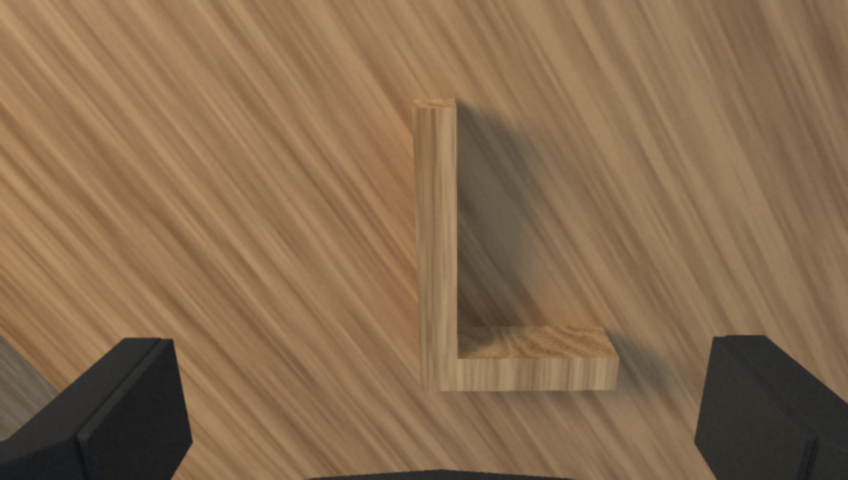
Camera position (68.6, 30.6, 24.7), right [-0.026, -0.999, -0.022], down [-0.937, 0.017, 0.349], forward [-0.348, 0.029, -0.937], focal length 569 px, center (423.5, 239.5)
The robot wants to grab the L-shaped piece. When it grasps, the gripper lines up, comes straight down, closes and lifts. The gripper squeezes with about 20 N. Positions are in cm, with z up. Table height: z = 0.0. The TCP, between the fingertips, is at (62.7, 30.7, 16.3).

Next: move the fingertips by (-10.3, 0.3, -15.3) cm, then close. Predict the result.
A finger hits the L-shaped piece on the way in.

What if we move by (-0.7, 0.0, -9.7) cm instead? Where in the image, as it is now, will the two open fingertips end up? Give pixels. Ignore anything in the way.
(306, 237) and (573, 234)

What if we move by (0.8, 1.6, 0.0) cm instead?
(88, 354) and (613, 352)

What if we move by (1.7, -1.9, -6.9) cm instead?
(345, 190) and (671, 187)
